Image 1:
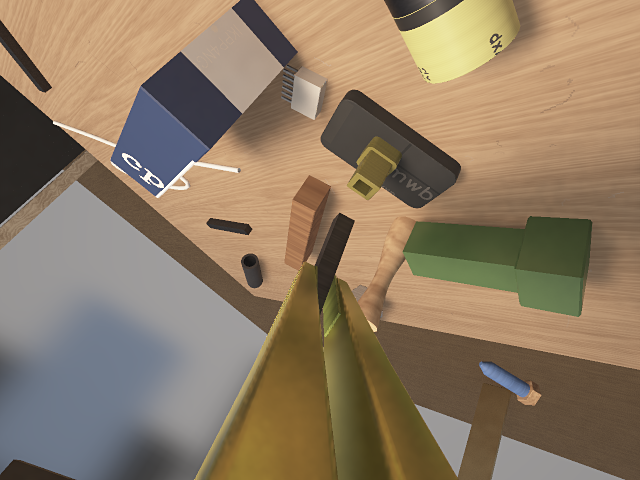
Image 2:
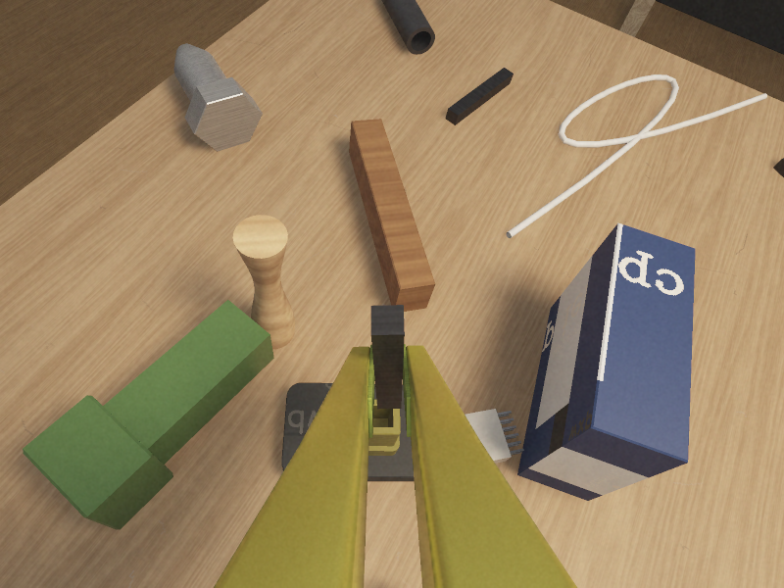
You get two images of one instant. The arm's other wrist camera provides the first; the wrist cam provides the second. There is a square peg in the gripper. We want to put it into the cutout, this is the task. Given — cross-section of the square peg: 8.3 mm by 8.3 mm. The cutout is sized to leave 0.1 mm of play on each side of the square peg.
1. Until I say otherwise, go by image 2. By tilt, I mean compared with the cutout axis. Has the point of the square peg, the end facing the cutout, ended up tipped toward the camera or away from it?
Away from it
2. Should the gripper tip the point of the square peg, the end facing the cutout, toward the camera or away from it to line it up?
Toward the camera
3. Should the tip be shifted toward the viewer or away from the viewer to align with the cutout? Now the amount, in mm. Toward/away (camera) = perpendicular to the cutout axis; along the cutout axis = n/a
toward, 0.1 mm
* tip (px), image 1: (343, 220)
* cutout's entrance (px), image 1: (362, 187)
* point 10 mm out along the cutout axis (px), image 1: (354, 202)
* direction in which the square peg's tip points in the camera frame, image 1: [0.34, -0.82, 0.45]
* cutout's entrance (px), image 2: (382, 416)
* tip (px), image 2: (389, 397)
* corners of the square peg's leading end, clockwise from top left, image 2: (377, 386), (400, 385), (401, 408), (377, 408)
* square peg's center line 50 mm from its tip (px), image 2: (387, 339)
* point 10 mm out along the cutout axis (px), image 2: (385, 408)
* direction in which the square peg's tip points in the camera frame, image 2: [0.01, 0.47, 0.88]
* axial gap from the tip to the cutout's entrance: 21.8 mm
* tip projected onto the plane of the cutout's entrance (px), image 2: (382, 416)
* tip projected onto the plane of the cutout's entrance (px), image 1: (362, 187)
